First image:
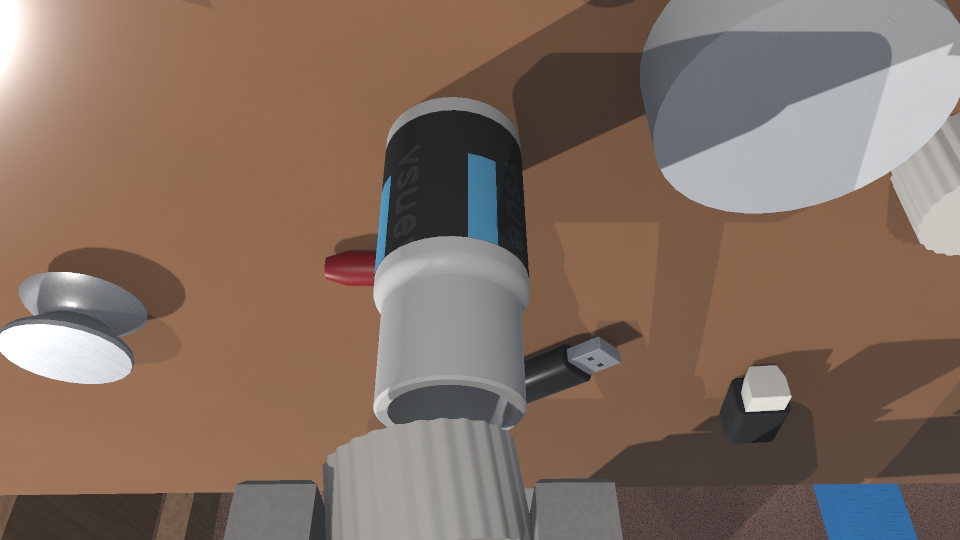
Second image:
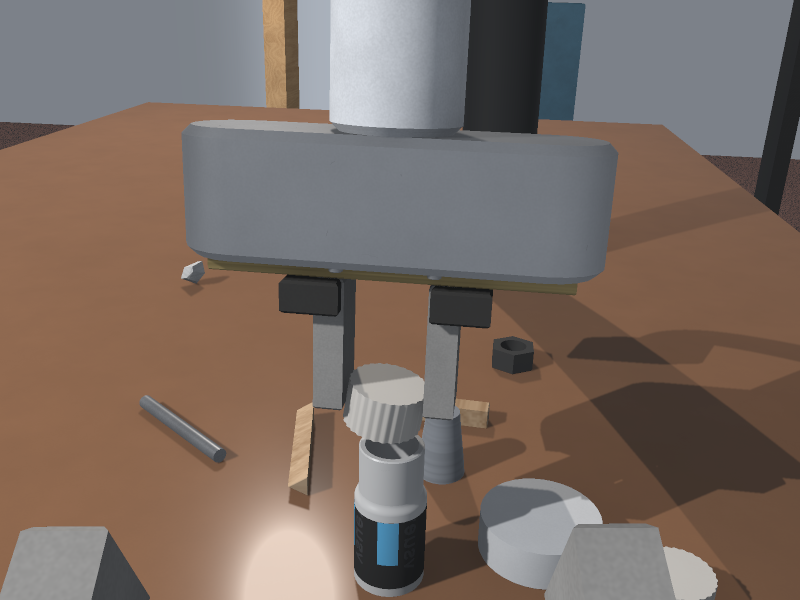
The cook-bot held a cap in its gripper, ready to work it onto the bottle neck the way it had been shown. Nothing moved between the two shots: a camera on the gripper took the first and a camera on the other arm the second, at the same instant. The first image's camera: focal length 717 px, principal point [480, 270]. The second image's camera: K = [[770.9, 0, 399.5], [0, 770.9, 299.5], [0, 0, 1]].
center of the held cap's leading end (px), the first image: [420, 459]
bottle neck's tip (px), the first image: [450, 413]
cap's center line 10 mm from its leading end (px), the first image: [428, 522]
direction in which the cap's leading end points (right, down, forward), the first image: [-0.17, -0.81, 0.56]
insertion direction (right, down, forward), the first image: [-0.01, -0.81, 0.59]
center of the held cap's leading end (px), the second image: [381, 420]
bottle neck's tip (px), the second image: [392, 443]
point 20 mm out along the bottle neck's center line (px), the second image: [393, 398]
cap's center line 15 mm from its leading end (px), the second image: [388, 387]
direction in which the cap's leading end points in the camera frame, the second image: [-0.18, 0.90, 0.40]
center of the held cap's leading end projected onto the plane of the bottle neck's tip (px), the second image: [381, 439]
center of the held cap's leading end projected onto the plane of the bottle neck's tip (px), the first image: [422, 408]

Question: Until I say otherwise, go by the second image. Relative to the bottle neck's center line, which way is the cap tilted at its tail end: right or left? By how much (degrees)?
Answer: right, 9°

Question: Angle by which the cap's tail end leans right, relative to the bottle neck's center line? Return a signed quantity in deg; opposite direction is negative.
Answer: 9

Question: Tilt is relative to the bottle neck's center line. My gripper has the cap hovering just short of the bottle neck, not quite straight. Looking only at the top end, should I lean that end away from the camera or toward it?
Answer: Away from the camera.

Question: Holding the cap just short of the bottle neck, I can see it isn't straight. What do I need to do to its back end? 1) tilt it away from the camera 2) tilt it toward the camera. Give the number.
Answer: 1

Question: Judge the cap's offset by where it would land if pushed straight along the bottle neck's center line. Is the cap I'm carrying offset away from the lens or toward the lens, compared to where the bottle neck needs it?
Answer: It's offset away from the lens.
